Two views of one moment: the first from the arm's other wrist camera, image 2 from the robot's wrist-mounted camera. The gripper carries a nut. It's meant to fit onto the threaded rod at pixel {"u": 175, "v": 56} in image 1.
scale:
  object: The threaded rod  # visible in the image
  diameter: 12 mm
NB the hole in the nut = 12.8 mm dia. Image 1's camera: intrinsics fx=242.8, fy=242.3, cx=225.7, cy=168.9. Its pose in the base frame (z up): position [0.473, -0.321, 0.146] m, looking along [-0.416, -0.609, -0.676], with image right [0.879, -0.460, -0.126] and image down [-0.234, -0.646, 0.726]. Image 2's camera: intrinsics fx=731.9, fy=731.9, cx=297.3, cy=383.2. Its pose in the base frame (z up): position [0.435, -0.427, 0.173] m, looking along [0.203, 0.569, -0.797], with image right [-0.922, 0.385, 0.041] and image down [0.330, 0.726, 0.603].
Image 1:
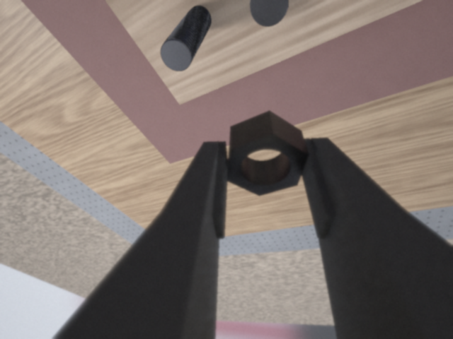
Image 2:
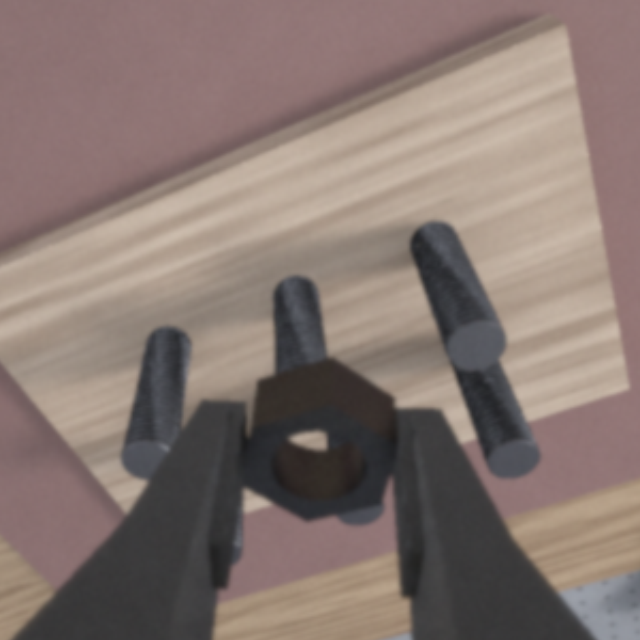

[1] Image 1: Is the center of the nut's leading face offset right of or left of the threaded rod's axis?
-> right
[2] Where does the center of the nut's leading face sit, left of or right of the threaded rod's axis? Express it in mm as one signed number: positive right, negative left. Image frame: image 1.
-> 34.5
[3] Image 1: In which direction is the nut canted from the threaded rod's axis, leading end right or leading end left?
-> left
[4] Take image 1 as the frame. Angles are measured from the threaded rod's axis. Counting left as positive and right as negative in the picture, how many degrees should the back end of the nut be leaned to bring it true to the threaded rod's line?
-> 4°
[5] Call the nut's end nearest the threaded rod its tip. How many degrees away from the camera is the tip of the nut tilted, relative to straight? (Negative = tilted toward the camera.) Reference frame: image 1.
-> 4°
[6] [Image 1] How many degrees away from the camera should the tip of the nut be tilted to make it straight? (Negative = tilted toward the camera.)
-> -4°
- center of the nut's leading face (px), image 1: (262, 143)
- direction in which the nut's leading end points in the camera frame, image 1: [0.04, -0.70, 0.71]
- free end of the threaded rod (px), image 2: (477, 347)
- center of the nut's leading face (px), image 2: (320, 416)
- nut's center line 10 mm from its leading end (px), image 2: (318, 466)
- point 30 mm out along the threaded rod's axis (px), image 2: (522, 454)
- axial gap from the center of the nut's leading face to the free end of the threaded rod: 33.8 mm
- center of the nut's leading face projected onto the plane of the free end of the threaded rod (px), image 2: (308, 296)
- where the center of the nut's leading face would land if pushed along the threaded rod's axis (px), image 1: (264, 85)
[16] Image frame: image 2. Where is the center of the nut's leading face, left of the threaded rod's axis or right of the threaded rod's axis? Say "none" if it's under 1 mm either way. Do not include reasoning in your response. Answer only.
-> left
